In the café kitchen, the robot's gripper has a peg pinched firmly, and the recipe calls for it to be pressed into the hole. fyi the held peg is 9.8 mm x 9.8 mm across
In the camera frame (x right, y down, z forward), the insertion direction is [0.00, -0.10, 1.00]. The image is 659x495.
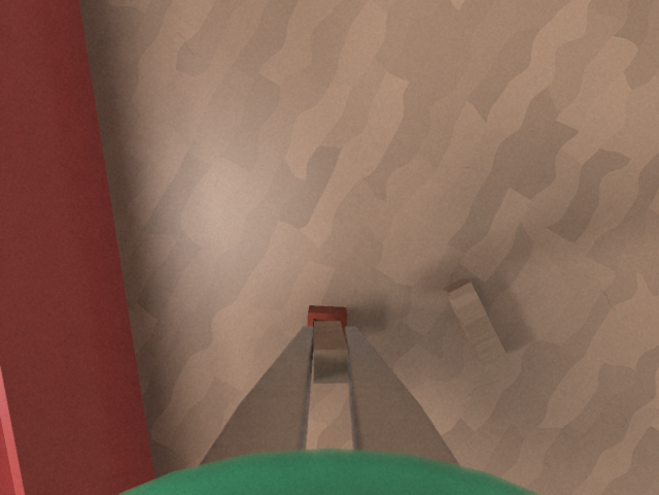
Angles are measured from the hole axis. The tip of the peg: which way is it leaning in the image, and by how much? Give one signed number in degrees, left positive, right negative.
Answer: 2°

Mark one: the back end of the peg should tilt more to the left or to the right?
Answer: left

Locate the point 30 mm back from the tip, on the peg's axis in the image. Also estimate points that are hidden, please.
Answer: (330, 360)

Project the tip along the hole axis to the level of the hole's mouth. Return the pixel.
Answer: (327, 323)

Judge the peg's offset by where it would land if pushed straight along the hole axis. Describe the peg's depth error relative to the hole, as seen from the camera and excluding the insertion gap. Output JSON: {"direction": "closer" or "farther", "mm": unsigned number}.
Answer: {"direction": "closer", "mm": 3.7}

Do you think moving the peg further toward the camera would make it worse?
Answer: Yes

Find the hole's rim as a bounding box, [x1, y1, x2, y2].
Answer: [312, 318, 341, 347]

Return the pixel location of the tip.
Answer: (327, 334)

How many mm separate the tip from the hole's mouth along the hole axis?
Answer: 14.0 mm

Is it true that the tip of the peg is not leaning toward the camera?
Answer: Yes

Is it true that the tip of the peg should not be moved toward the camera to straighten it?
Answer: No

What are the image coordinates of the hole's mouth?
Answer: (326, 333)
